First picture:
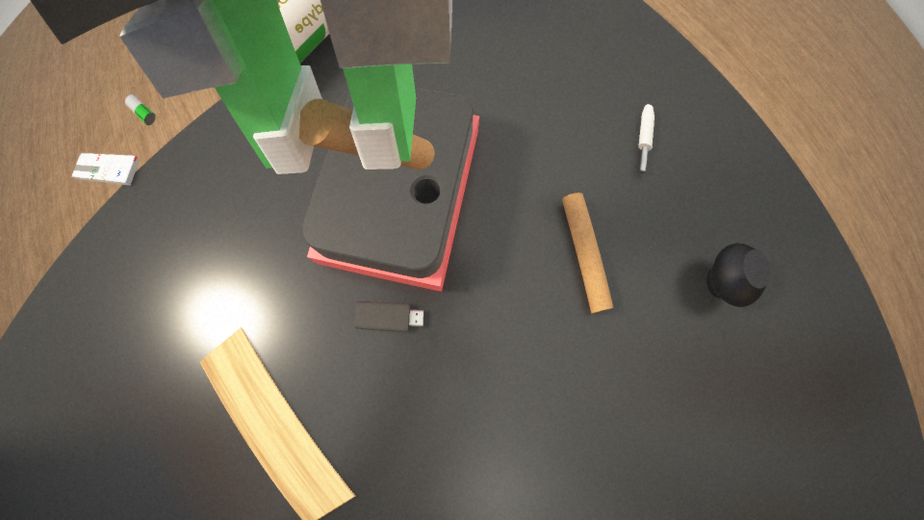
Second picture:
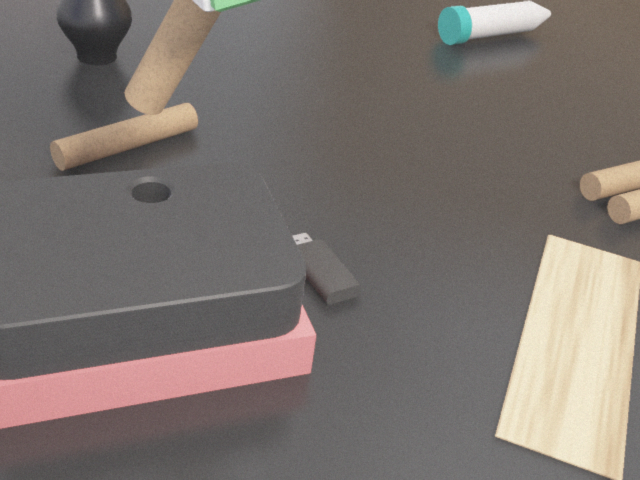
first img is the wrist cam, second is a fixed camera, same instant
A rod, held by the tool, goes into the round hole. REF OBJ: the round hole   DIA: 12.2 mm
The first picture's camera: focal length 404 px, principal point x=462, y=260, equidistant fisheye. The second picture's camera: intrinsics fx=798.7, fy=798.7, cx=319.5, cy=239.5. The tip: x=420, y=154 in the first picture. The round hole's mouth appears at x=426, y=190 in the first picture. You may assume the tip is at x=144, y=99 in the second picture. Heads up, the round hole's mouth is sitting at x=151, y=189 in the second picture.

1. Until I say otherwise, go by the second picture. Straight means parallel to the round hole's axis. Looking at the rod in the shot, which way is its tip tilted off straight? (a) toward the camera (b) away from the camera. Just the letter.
b
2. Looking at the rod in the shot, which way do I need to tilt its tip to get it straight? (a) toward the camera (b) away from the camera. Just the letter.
a
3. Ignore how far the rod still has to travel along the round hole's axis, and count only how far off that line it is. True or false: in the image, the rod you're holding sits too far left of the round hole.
True
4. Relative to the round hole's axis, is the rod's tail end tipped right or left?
Right
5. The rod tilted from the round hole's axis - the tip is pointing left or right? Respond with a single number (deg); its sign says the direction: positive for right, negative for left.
-24
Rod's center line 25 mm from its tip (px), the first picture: x=387, y=143
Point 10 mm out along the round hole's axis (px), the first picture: x=424, y=180
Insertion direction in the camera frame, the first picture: [0.00, 0.23, 0.97]
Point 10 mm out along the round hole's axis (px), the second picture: x=150, y=162
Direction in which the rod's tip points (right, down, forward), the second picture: [-0.53, 0.60, 0.60]
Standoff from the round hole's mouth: 31 mm
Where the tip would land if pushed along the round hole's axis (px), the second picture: x=146, y=190
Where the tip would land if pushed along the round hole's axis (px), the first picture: x=426, y=186
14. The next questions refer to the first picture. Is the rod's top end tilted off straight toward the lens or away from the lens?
Toward the lens, 15 degrees.
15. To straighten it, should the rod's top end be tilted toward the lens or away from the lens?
Away from the lens, 15 degrees.
